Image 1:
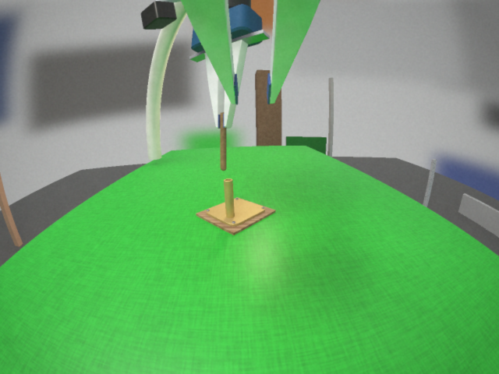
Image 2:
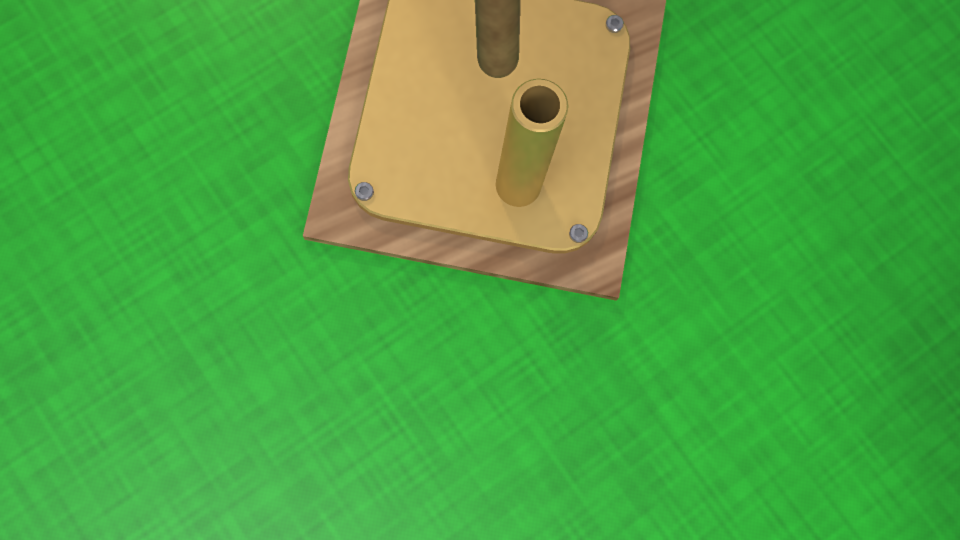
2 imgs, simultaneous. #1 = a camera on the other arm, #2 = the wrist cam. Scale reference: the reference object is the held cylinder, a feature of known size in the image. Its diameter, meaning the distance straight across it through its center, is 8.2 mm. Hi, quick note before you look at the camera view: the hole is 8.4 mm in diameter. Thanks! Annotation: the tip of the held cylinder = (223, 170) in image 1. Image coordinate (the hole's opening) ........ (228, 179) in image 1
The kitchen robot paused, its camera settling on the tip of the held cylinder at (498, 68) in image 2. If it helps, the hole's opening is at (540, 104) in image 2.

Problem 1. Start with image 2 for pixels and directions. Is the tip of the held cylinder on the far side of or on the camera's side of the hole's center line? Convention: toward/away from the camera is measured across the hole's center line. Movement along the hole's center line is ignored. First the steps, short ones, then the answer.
Image 2: leading end at (498, 68), hole at (540, 104)
Image 1: leading end at (223, 170), hole at (228, 179)
Let g be the gap along the axis, d the offset away from image 2's camera, and s the offset to the right in image 2
s ≈ -9.8 mm
In image 2 it looks 4.7 mm out along the axis: 0.41 g + 0.91 d + 0.05 s = 4.7
In image 1 it looks 12.4 mm out along the axis: 0.96 g + 0.18 d - 0.22 s = 12.4
Solving: g = 10.5 mm, d = 1.0 mm
=> far side
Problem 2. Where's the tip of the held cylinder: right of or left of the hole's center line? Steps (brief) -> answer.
Leading end at (498, 68), hole at (540, 104)
Gap along the axis ≈ 10.5 mm
Pushed straight in, it lands at (494, 90)
Its miss has a component of 47.1 px left
Scale that way ≈ 4.79 px/mm
Offset = 47.1 / 4.79 = 9.8 mm
=> left
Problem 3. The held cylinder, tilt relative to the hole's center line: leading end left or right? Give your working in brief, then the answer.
Leading end at (498, 68)
10 mm back along its center line: (497, 38)
If it were straight, that would be at (501, 45)
The difference has a component of 5.1 px left
At about 5.31 px/mm, that's 5.1 / 5.31 = 1.0 mm
Its back end leans asin(1.0 / 10) = 6° that way, so its leading end points right
=> right
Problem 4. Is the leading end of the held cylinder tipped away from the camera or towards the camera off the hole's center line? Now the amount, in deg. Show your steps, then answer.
Leading end at (498, 68)
10 mm back along its center line: (497, 38)
If it were straight, that would be at (501, 45)
The difference has a component of 6.5 px away from the camera
At about 4.86 px/mm, that's 6.5 / 4.86 = 1.3 mm
Its back end leans asin(1.3 / 10) = 7° that way, so its leading end points towards the camera
=> towards, 7°
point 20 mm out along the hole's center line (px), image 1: (227, 165)
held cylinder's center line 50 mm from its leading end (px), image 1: (223, 133)
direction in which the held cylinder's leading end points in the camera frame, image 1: [0.00, 0.99, 0.16]
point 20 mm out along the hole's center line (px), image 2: (551, 62)
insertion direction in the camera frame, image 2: [-0.05, 0.23, 0.97]
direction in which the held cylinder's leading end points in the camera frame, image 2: [0.02, 0.37, 0.93]
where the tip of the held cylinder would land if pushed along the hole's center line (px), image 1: (223, 178)
